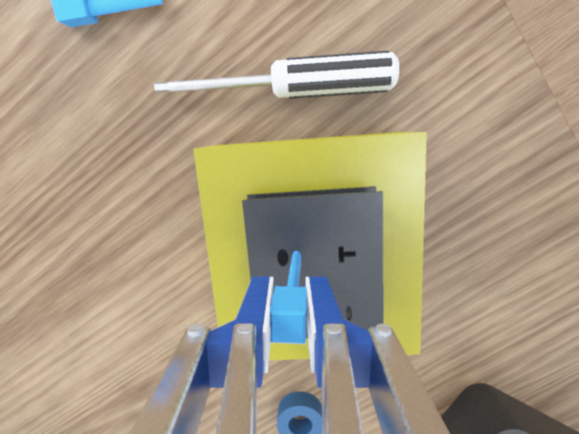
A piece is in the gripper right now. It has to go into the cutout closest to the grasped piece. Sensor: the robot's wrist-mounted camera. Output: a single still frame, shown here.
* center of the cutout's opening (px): (282, 257)
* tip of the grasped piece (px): (296, 258)
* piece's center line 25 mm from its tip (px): (294, 277)
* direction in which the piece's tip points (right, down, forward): [0.07, -0.25, 0.97]
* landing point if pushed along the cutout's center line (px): (296, 257)
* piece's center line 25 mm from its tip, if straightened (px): (296, 277)
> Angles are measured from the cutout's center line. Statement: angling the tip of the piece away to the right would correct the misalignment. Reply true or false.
false
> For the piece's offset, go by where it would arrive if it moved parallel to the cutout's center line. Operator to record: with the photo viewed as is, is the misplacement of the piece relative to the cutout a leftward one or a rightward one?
Rightward
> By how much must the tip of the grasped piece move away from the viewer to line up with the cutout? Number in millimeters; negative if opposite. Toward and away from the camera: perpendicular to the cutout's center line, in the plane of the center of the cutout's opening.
1.0
